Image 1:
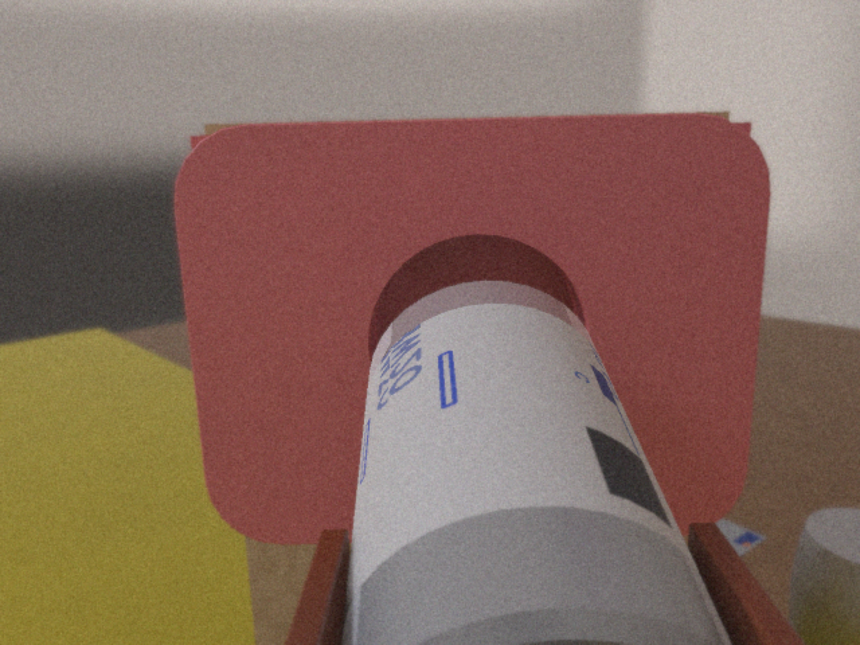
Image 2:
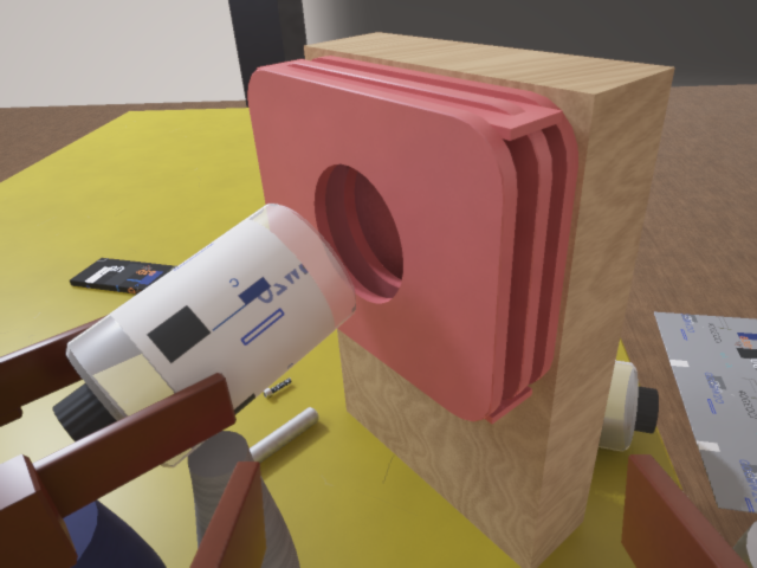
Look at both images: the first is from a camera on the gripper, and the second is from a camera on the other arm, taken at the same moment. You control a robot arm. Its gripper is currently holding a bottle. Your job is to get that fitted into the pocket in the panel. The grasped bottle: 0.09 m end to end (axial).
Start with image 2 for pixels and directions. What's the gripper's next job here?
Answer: Tilt the bottle's rear end 14° toward the top of the picture and 7° to the near side, pivoting on its leading end. Then push it straight in.
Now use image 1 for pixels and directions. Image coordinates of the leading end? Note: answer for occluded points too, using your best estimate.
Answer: (483, 378)
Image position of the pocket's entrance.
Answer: (478, 345)
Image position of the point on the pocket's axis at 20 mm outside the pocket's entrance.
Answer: (483, 370)
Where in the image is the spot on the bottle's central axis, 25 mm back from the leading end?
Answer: (495, 455)
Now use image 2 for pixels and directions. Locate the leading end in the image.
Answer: (312, 259)
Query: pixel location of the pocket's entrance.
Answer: (355, 236)
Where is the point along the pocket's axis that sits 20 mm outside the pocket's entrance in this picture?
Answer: (309, 254)
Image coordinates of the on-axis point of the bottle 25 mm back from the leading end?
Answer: (256, 302)
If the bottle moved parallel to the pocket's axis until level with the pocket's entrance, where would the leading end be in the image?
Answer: (355, 241)
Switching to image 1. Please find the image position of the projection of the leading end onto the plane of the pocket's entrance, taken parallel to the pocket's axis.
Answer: (478, 353)
